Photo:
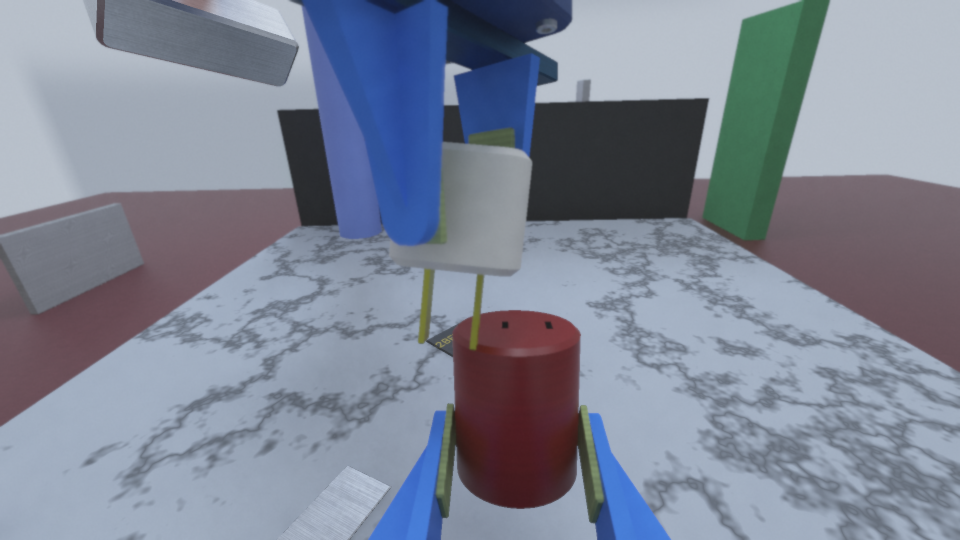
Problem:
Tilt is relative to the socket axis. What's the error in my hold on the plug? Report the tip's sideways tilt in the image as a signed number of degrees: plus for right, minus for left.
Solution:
-7°

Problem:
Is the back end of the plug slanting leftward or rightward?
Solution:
It slants rightward.

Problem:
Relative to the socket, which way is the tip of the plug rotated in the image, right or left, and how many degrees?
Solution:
Left, 7 degrees

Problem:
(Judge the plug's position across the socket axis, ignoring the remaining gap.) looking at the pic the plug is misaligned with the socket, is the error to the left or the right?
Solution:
to the left

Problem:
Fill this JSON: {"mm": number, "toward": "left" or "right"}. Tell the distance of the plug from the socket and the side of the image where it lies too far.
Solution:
{"mm": 21.2, "toward": "left"}

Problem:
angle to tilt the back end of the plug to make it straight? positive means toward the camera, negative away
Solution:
+6°

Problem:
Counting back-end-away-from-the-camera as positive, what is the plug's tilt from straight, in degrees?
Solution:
6 degrees

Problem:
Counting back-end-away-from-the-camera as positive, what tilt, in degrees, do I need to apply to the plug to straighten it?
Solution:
-6 degrees

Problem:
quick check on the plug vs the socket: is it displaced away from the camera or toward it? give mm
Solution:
toward the camera, 17.6 mm

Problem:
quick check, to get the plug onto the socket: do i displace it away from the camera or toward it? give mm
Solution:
away from the camera, 17.6 mm
